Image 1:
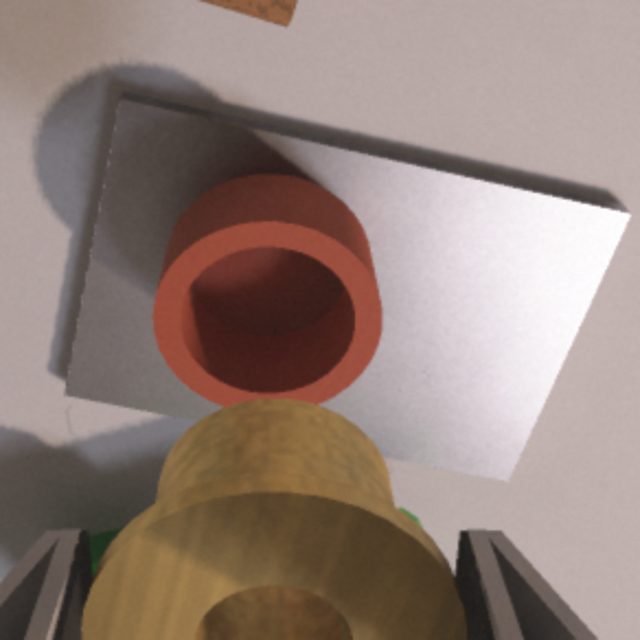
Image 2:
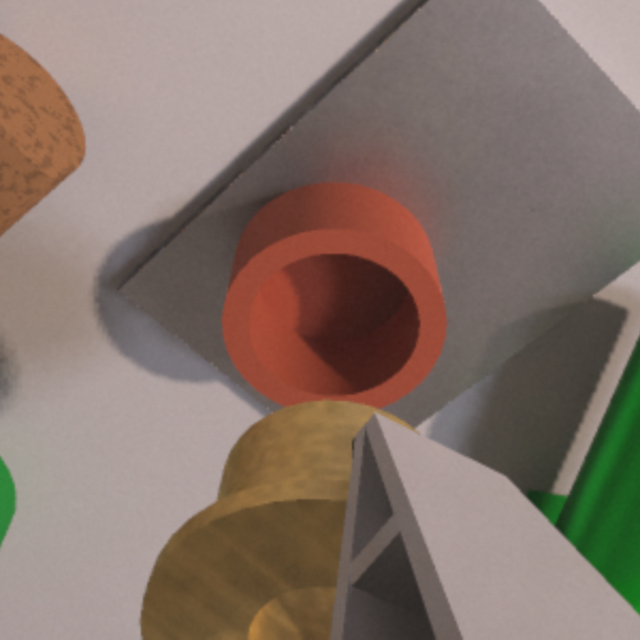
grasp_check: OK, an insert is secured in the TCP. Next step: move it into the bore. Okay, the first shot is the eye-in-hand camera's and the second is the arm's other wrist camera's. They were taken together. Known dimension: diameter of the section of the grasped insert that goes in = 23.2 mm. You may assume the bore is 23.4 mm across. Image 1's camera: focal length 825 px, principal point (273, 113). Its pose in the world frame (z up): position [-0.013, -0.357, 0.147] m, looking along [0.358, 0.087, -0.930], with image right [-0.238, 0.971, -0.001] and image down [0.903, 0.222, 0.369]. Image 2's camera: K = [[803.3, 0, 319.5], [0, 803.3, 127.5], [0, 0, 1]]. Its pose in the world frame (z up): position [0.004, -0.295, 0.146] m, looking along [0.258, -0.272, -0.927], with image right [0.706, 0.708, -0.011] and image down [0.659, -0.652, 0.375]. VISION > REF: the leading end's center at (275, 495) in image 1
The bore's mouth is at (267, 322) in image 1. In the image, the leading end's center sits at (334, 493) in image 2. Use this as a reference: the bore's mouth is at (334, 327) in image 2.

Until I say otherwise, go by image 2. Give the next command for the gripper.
Tilt the insert's rear end 2.9 deg right, pivoting on its leading end. Move the insert 1.2 mm away from the camera. Then guide it straight in.
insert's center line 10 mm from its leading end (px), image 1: (274, 581)
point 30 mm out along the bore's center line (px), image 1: (265, 504)
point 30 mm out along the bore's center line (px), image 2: (335, 505)
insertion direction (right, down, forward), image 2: [0.01, -0.37, 0.93]
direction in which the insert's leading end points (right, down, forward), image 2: [0.06, -0.35, 0.93]
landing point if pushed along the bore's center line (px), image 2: (333, 320)
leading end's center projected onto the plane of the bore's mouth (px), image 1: (275, 318)
